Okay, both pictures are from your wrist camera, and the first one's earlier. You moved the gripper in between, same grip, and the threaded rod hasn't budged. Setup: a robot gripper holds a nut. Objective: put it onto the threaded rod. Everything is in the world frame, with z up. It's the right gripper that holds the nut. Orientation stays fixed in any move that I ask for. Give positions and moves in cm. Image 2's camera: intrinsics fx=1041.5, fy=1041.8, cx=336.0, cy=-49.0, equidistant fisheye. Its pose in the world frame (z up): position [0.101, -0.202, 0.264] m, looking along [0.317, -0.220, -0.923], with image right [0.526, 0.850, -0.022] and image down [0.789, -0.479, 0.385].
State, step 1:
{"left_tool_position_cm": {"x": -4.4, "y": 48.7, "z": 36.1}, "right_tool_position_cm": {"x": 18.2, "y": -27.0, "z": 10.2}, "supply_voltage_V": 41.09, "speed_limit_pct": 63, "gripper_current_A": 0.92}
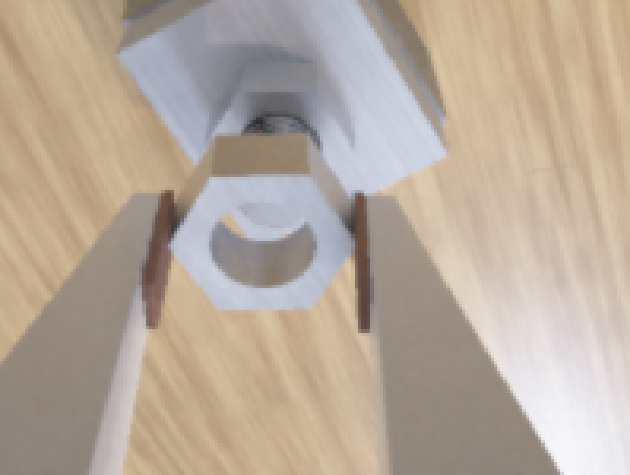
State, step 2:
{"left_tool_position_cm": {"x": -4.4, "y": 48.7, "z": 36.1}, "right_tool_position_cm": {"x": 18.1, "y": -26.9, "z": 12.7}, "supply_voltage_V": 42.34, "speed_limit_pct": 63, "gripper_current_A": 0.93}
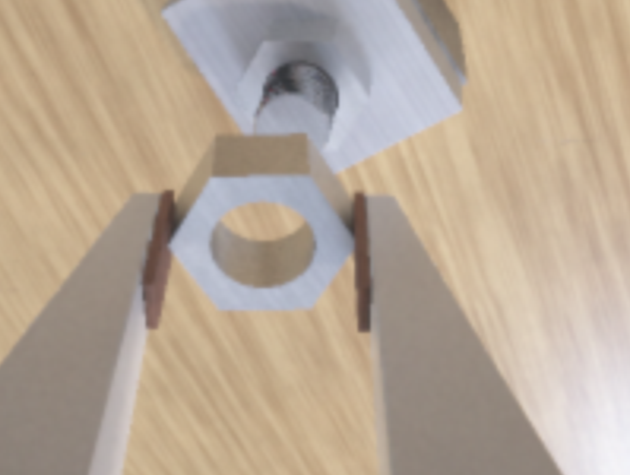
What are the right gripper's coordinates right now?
{"x": 18.1, "y": -26.9, "z": 12.7}
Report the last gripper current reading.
0.93 A
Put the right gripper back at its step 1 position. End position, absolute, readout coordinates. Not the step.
{"x": 18.2, "y": -27.0, "z": 10.2}
